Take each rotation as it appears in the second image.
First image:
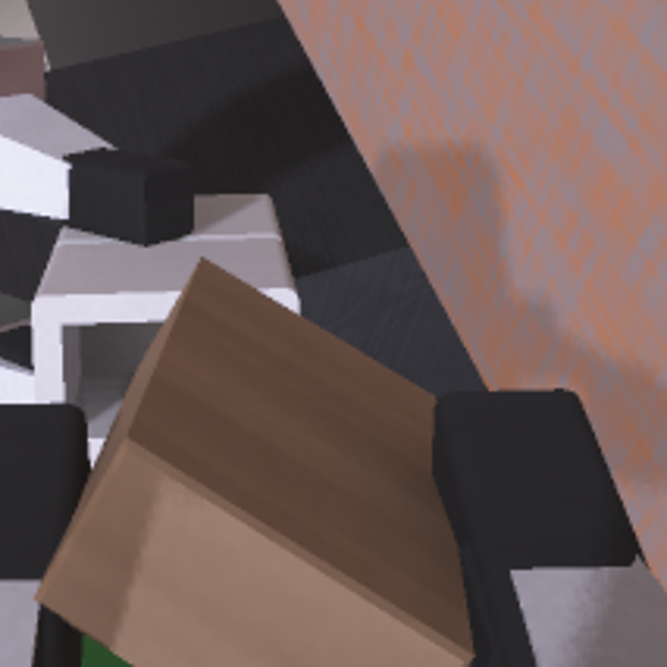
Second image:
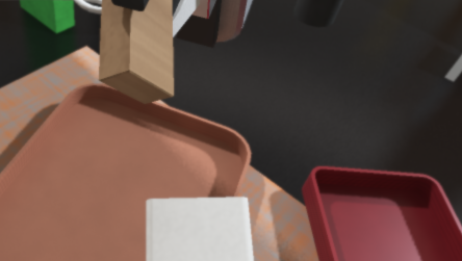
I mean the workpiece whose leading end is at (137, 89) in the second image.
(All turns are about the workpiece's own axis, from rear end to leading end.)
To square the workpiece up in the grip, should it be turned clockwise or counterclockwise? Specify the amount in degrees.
31 degrees clockwise
